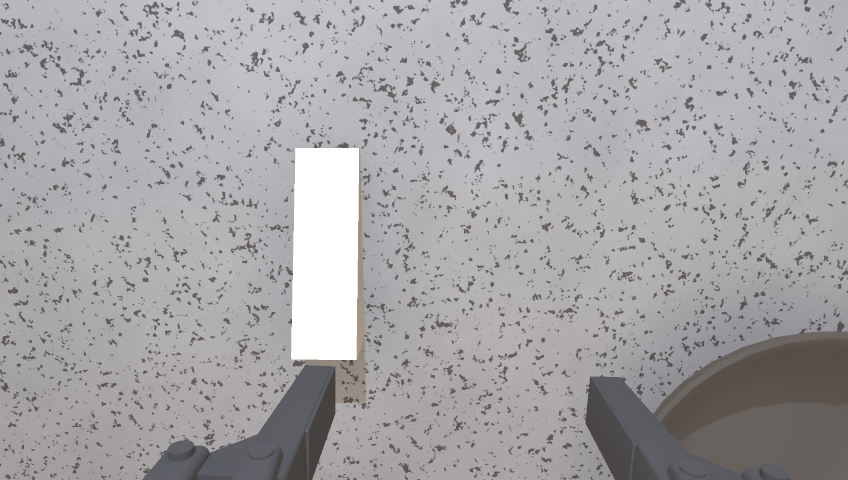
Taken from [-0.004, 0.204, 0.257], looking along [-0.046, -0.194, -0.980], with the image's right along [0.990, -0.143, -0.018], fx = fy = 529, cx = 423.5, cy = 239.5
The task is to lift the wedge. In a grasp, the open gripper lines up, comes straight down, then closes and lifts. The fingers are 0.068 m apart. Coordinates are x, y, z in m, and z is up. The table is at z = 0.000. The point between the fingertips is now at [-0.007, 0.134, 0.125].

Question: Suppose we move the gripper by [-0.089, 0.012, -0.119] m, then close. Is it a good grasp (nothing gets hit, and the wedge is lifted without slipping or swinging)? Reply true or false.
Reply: false

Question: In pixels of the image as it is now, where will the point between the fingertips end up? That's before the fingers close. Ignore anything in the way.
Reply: [267, 277]
